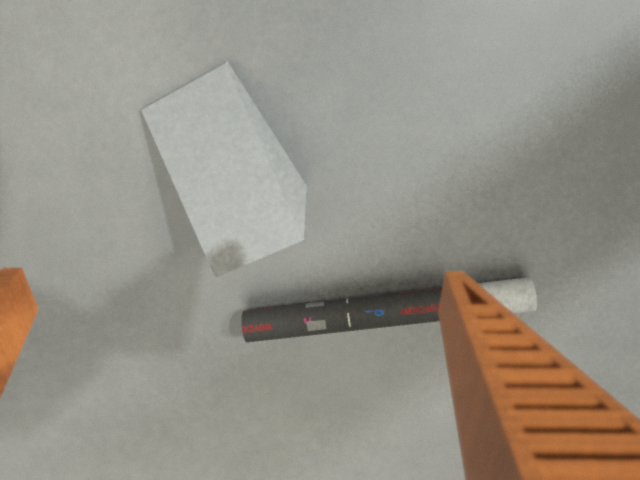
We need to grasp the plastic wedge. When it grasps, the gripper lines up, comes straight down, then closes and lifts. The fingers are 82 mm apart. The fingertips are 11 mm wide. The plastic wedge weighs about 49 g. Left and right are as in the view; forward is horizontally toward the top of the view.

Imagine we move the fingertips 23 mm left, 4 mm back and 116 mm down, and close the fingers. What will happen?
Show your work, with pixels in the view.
Open fingertips: (99, 86) and (324, 88)
Their height above the table: 13 mm
Way in: clear.
Between the pads: nothing. They close 2 mm short of it.
Answer: The fingers miss it, and close on air.

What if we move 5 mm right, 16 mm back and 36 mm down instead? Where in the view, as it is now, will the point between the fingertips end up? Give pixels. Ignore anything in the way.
(276, 244)

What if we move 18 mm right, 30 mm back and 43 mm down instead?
(326, 269)
